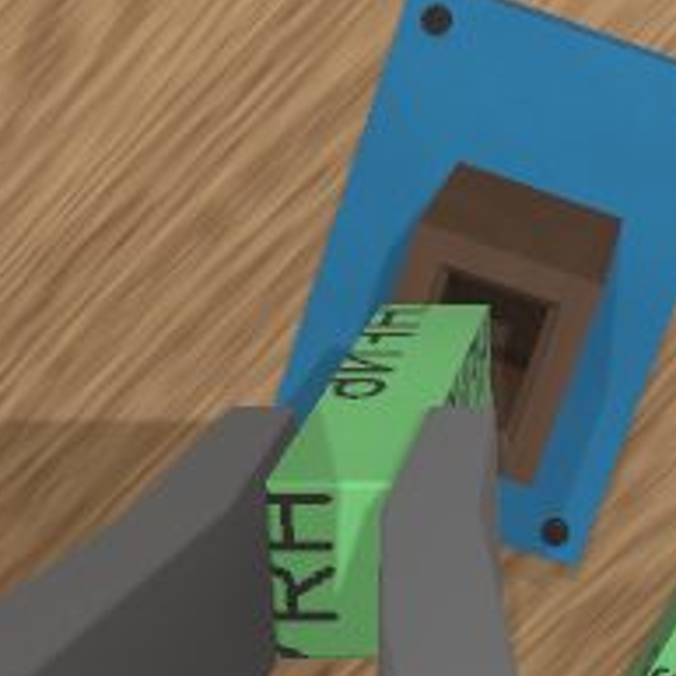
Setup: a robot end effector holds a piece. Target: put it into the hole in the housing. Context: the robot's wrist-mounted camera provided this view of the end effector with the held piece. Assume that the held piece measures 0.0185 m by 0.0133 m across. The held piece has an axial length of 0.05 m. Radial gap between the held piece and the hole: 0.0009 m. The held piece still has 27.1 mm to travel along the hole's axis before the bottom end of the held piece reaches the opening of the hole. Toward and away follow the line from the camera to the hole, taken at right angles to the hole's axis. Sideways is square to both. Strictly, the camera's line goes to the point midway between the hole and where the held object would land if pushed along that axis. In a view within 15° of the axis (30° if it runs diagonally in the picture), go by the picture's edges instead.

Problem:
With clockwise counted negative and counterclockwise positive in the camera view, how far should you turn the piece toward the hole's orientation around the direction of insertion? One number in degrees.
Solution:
-20°
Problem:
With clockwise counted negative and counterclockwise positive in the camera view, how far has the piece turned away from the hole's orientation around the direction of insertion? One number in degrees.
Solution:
+20°
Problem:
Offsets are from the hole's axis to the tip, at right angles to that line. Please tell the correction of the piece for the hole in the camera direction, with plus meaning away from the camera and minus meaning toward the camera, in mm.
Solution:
+8 mm
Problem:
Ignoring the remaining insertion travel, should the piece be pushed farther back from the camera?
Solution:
Yes.
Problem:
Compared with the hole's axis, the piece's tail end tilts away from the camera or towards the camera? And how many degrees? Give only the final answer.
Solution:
0°
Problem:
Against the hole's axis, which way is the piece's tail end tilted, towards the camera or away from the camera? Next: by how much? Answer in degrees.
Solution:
0°
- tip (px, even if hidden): (438, 373)
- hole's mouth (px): (475, 357)
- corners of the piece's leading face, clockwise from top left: (385, 307), (485, 306), (490, 438), (391, 439)
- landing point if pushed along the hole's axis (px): (474, 299)
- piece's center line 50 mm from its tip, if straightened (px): (339, 576)
